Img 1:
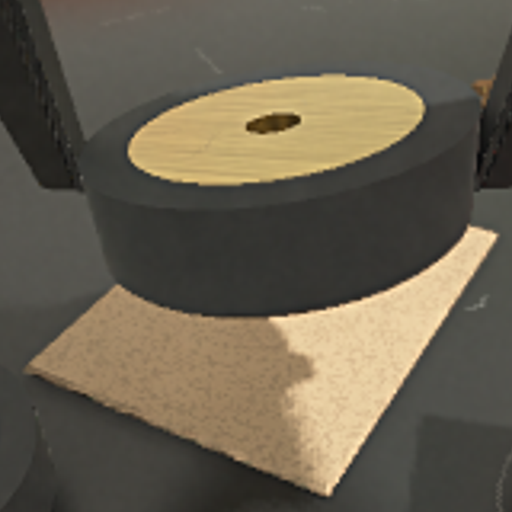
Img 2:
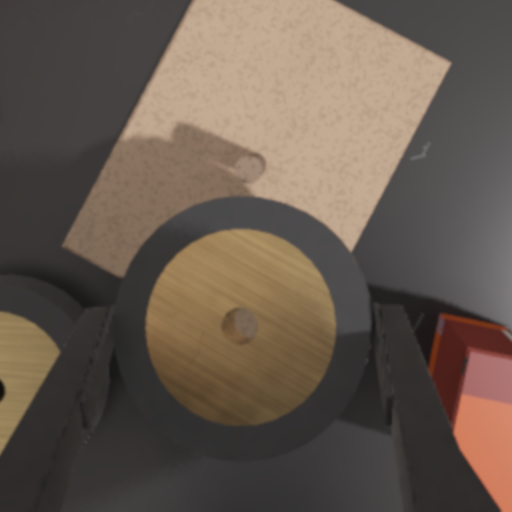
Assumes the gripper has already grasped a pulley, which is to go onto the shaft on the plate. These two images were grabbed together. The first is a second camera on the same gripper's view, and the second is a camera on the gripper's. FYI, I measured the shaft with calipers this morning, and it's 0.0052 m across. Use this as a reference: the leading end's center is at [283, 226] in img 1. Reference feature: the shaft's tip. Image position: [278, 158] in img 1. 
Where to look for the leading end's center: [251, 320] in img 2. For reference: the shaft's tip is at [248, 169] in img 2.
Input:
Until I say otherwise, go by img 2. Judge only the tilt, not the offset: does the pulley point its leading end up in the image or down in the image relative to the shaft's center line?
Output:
down

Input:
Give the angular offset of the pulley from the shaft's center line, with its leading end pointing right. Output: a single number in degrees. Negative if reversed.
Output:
7.2

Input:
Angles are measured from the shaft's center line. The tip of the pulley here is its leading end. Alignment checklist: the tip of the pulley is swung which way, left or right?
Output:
right

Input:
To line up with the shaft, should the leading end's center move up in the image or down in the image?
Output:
up

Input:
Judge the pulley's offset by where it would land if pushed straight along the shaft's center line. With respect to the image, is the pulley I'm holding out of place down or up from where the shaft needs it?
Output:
down

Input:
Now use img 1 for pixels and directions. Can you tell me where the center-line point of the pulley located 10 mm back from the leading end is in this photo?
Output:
[274, 136]

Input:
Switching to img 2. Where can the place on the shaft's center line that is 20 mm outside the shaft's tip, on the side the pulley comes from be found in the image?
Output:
[242, 174]

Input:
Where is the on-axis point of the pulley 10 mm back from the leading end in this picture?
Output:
[241, 325]

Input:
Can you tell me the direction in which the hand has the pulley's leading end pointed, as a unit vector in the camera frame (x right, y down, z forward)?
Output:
[0.11, 0.13, 0.99]

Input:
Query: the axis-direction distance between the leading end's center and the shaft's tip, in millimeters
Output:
5.1 mm

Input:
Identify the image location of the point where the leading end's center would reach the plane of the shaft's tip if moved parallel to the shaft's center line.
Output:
[252, 314]

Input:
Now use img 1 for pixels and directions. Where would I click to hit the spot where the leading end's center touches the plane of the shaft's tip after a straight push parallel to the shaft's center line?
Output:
[283, 264]

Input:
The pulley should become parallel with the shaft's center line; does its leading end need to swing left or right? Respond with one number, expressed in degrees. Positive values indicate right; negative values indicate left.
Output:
-7.2
